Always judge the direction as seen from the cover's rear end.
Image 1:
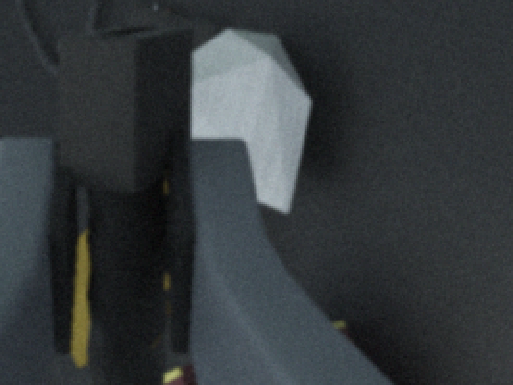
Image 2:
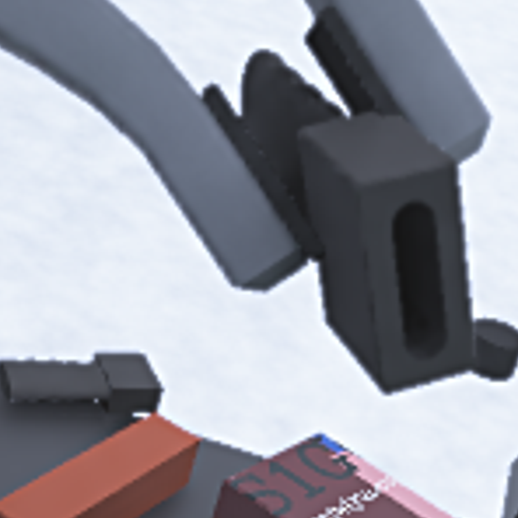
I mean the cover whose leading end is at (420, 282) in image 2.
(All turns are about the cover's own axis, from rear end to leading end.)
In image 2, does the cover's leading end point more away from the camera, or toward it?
toward
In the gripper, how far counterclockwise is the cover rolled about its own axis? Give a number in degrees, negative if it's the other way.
21.2
